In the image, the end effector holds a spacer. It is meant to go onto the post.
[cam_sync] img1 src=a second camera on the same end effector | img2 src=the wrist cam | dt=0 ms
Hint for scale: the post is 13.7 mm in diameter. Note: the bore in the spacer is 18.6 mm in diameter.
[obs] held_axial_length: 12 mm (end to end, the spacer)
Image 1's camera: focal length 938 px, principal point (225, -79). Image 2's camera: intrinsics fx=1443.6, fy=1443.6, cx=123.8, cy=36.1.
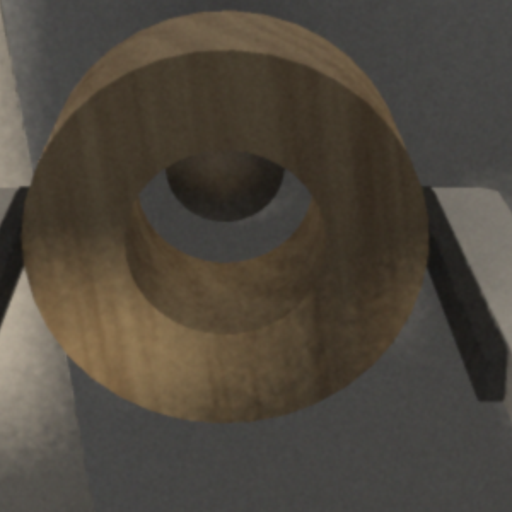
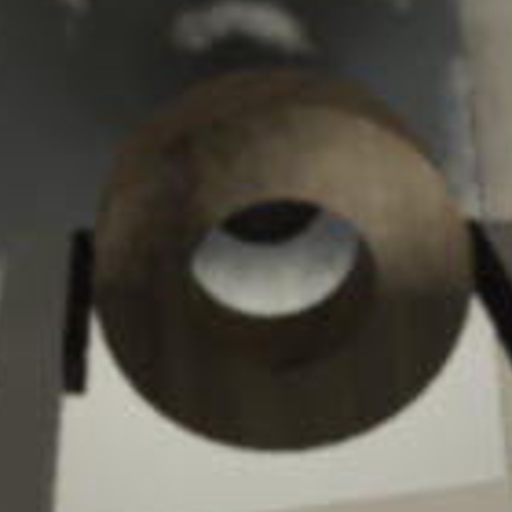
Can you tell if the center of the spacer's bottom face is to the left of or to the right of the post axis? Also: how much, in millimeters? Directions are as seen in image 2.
Left, 0.4 mm
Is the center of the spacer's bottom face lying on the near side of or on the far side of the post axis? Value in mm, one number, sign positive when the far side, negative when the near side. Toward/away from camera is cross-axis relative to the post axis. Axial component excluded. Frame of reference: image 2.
1.9
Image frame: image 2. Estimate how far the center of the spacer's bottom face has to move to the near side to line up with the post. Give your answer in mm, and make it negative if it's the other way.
1.9
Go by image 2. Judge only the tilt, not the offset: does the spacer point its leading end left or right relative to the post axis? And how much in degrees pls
0 deg
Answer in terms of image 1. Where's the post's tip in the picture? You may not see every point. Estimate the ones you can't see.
(225, 166)
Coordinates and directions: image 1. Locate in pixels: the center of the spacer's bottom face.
(225, 182)
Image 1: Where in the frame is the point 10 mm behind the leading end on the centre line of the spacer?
(225, 230)
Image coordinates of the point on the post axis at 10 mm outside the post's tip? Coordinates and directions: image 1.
(224, 209)
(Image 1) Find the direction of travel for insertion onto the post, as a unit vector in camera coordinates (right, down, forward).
[0.00, -0.19, 0.98]
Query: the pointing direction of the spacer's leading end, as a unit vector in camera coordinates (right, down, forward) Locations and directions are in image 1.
[0.00, -0.19, 0.98]
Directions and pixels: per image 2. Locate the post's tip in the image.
(264, 189)
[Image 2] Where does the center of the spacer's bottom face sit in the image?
(271, 234)
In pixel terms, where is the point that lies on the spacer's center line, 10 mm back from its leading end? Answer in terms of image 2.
(280, 275)
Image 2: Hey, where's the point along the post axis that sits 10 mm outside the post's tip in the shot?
(273, 225)
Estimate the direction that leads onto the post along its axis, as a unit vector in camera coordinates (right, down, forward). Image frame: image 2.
[0.00, -0.28, 0.96]
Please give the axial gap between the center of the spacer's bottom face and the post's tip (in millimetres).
7.8 mm
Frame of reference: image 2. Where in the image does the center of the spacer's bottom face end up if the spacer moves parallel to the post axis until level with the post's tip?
(264, 206)
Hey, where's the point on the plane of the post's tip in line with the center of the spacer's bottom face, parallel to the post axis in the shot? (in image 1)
(225, 150)
